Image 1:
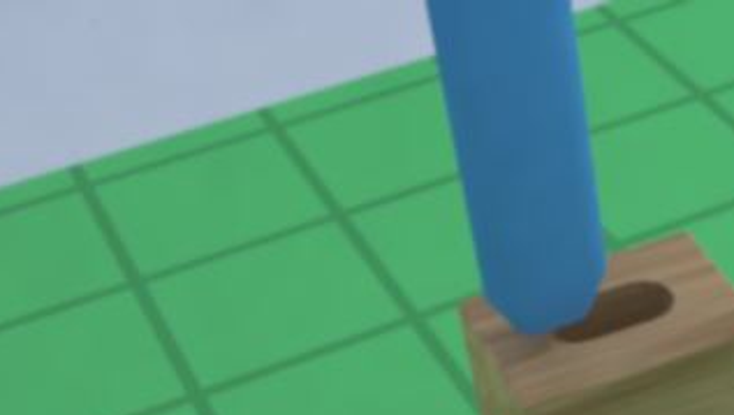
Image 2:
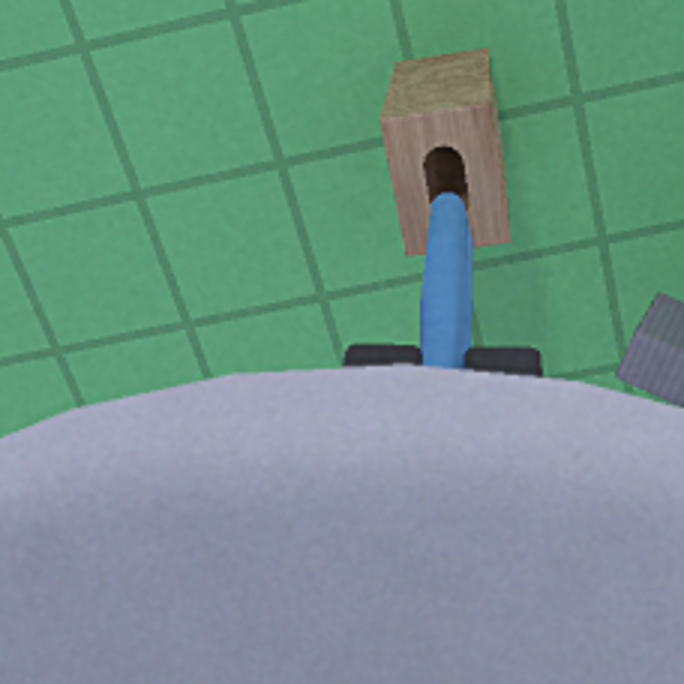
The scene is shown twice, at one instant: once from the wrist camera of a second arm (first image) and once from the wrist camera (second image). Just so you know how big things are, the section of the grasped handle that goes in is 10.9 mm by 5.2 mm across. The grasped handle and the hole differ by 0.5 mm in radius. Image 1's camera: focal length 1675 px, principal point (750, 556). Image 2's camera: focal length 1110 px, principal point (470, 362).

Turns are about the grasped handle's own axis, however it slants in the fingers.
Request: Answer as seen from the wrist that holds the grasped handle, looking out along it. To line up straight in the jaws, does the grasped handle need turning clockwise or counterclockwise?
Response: Clockwise
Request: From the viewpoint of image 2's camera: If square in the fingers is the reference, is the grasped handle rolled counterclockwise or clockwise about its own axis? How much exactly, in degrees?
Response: Counterclockwise, 13°
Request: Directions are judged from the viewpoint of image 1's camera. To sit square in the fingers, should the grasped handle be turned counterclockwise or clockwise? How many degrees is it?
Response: Clockwise, 13°
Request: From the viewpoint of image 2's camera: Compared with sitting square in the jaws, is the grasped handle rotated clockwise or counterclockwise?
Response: Counterclockwise
